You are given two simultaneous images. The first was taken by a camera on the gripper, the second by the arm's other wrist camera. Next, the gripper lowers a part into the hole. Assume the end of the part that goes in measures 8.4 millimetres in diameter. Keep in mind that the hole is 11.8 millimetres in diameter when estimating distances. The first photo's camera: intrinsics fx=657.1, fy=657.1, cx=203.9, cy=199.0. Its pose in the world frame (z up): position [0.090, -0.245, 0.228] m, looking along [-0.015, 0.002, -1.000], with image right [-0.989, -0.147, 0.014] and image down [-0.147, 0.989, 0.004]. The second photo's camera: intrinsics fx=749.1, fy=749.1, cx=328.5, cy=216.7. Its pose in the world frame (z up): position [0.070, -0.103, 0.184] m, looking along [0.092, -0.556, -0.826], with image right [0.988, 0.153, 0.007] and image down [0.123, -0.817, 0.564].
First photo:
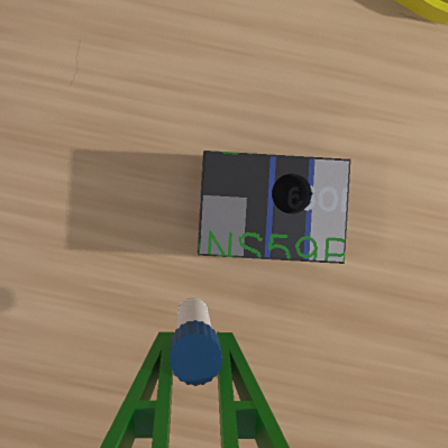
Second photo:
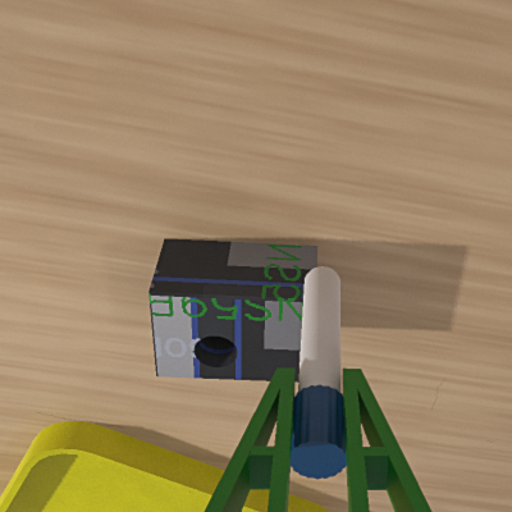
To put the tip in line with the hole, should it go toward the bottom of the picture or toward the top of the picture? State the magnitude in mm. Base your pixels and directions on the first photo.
32.6 mm up

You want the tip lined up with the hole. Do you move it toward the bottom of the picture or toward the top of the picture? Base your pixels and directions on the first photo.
up

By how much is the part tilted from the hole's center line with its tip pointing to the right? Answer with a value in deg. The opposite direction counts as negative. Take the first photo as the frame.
-1

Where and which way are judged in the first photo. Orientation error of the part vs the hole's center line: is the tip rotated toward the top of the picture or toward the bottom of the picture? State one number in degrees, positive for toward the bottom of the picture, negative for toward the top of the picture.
0

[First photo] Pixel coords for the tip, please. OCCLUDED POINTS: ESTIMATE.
(192, 311)

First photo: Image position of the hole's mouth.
(291, 193)

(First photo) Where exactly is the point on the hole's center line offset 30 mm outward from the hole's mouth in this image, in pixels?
(309, 193)

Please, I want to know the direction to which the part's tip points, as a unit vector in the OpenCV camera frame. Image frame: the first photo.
[-0.03, -0.01, 1.00]

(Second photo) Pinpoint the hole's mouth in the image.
(215, 351)

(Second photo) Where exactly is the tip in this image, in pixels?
(322, 279)

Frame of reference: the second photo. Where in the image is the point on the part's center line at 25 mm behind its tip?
(320, 354)

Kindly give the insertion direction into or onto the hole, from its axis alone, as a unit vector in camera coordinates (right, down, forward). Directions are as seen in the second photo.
[-0.01, -0.56, 0.83]

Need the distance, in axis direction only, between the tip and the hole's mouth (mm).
9.2

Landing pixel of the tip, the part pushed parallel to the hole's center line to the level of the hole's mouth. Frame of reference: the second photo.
(322, 255)

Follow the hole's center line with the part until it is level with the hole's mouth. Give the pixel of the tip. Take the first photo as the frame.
(192, 306)

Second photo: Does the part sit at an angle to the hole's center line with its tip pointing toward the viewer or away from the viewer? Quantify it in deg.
0 degrees
